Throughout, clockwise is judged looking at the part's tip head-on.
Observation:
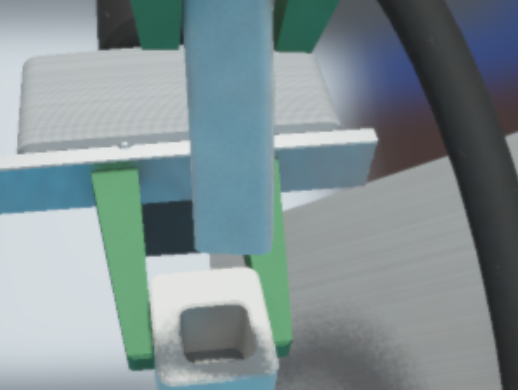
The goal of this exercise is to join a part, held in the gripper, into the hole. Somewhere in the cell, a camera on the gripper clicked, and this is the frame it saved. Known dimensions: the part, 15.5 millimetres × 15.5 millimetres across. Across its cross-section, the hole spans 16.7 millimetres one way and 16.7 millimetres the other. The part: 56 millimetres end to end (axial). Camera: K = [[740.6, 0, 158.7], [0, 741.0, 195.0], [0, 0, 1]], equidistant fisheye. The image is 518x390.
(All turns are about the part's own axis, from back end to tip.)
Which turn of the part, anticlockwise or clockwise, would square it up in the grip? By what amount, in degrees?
Clockwise, 10 degrees
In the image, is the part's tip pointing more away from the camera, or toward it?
Away
